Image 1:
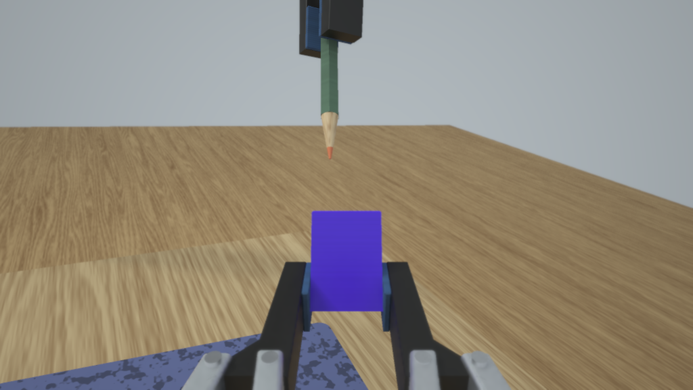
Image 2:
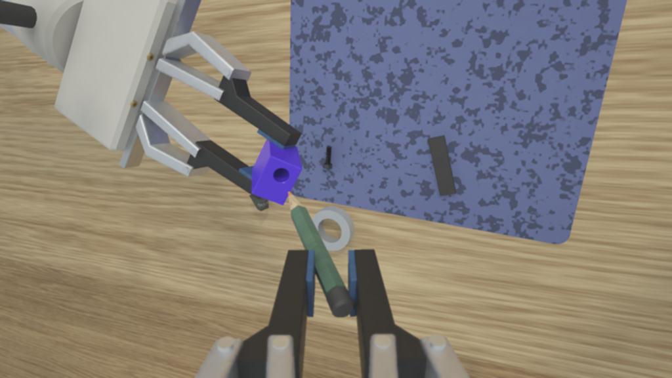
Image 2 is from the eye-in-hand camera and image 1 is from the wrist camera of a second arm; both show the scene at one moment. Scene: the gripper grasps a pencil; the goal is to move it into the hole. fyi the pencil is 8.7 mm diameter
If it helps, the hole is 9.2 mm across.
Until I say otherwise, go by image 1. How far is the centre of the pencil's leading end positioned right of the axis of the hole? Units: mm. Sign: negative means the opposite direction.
-2.2
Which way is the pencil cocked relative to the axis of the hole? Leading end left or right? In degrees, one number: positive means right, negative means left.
1
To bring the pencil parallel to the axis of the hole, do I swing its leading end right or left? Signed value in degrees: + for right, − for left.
-1
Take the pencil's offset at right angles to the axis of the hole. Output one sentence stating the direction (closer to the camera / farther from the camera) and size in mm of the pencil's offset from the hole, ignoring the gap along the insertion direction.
The pencil is 2.0 mm farther from the camera.
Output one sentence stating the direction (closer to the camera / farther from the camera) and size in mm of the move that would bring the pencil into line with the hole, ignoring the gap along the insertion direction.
Move it 2.0 mm closer to the camera.
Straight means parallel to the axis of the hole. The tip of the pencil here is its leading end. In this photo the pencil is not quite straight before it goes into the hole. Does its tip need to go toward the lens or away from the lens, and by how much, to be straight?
Away from the lens, 10°
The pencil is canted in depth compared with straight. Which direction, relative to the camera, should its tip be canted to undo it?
Away from the camera
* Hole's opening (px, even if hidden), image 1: (335, 215)
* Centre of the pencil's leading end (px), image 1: (330, 158)
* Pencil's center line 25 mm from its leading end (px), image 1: (329, 106)
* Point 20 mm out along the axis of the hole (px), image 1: (335, 166)
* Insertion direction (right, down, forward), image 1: [0.00, 0.98, -0.20]
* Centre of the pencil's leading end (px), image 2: (288, 192)
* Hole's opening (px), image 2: (281, 175)
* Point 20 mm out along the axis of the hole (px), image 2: (283, 191)
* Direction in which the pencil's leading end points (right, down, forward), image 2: [-0.32, -0.48, 0.82]
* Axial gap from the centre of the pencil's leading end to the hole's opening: 23.7 mm
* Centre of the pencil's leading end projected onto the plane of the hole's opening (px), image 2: (286, 173)
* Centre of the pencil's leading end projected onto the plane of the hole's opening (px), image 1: (329, 215)
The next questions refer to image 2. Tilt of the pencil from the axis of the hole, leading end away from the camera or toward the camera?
Toward
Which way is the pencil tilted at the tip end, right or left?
Left
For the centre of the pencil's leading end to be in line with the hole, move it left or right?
Left
